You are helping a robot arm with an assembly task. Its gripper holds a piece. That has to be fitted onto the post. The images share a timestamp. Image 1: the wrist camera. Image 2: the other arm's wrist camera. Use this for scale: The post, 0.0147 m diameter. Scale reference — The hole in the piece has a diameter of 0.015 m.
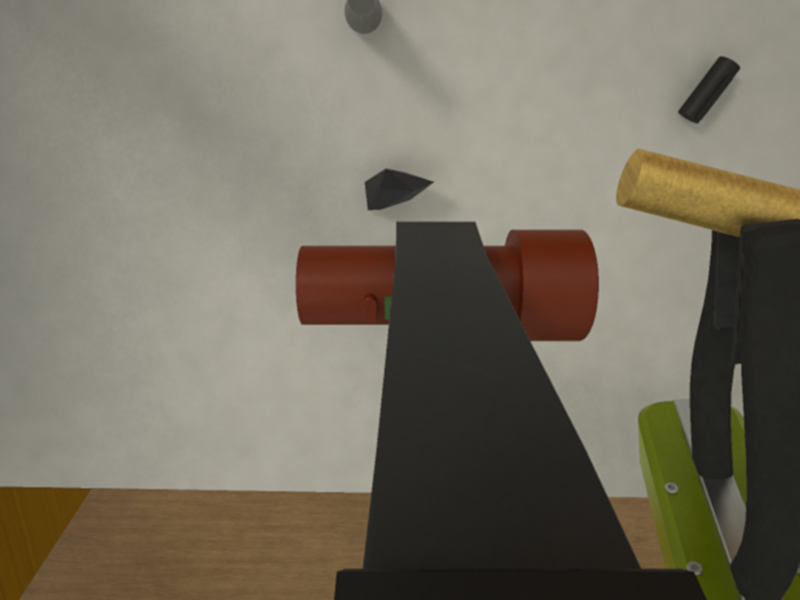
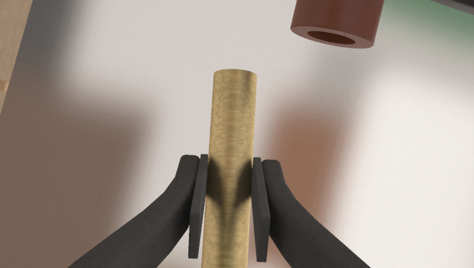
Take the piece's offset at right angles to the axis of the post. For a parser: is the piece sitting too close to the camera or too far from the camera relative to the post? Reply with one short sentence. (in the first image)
It is too close to the camera.
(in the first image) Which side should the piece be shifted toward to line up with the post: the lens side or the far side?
the far side
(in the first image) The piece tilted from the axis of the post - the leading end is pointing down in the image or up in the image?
up
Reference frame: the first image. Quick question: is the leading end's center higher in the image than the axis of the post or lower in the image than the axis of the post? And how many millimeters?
27.6 mm lower
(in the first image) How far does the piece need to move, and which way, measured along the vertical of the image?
27.6 mm toward the top
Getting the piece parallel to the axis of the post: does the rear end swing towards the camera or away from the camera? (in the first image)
away
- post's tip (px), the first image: (628, 177)
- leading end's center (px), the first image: (579, 285)
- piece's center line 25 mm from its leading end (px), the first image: (471, 285)
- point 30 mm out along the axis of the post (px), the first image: (513, 148)
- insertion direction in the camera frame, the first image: [0.97, 0.26, -0.02]
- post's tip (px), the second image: (235, 75)
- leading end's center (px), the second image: (331, 37)
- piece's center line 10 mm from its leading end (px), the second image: (338, 5)
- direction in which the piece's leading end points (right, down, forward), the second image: [-0.23, 0.97, 0.04]
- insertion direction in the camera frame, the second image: [-0.05, 0.99, -0.15]
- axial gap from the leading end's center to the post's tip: 8.6 mm
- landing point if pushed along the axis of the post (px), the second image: (330, 65)
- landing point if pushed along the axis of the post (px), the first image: (616, 294)
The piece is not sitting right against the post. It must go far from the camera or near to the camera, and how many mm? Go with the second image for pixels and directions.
Far from the camera, by 14.8 mm.
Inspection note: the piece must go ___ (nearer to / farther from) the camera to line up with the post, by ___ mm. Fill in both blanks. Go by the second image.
Farther from, 14.8 mm
